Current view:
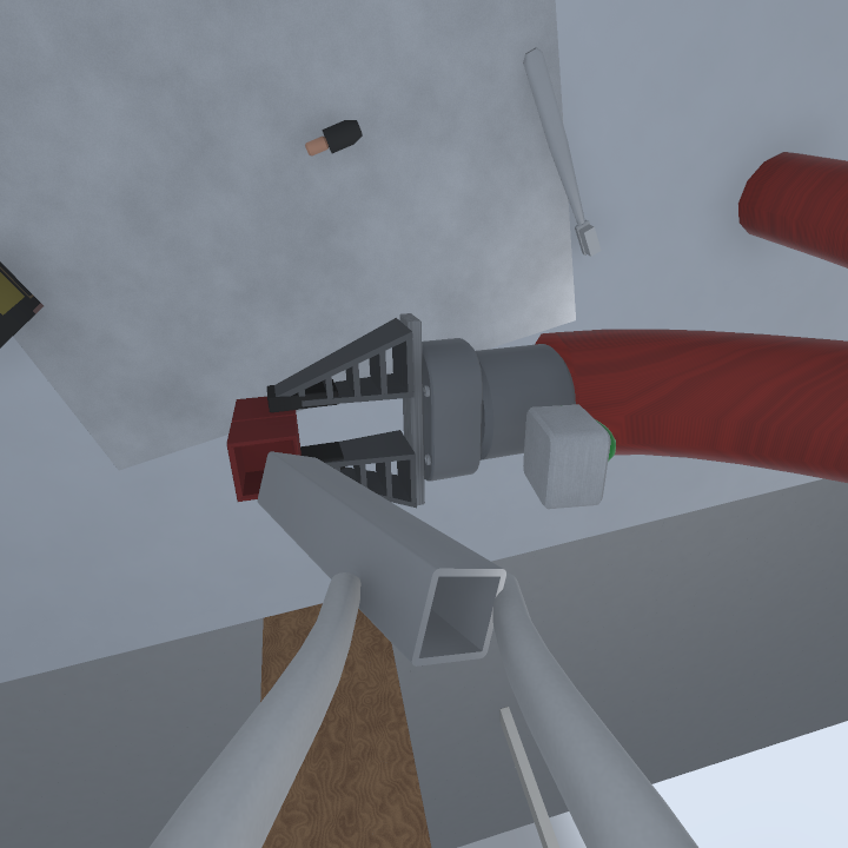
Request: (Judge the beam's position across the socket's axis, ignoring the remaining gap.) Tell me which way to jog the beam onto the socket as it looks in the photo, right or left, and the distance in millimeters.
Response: Left, 8.1 millimeters
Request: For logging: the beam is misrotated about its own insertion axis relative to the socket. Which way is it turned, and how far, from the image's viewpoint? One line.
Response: clockwise 22.1 degrees
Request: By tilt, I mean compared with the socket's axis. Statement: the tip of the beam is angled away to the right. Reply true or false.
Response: false
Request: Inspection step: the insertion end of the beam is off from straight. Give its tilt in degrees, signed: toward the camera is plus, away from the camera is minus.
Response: -13.4°
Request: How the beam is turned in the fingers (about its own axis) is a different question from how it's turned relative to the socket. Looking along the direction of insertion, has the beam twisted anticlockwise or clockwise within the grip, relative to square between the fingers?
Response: clockwise
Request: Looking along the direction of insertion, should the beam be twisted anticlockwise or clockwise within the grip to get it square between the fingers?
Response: anticlockwise
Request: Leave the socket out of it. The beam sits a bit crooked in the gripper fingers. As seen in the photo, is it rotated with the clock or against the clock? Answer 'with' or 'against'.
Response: with
